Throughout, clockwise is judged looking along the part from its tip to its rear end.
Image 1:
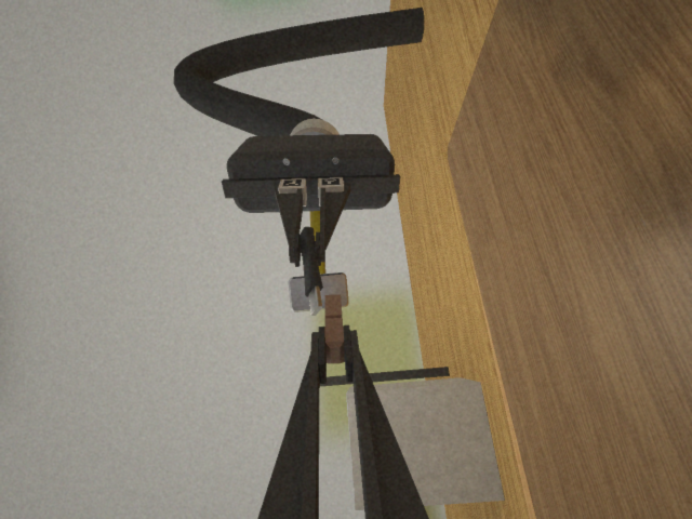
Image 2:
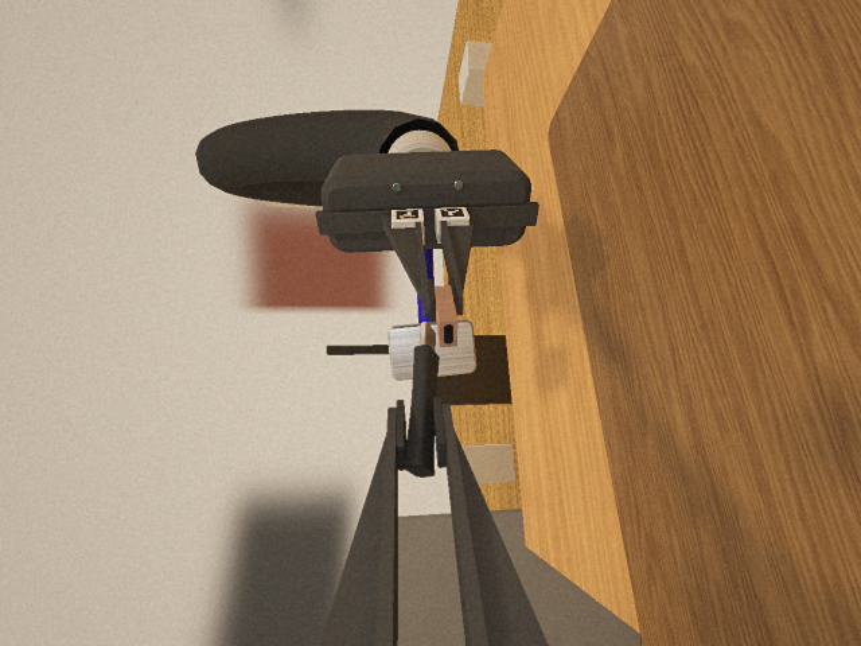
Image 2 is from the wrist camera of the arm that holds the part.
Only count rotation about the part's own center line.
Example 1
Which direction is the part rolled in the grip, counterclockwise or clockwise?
Clockwise
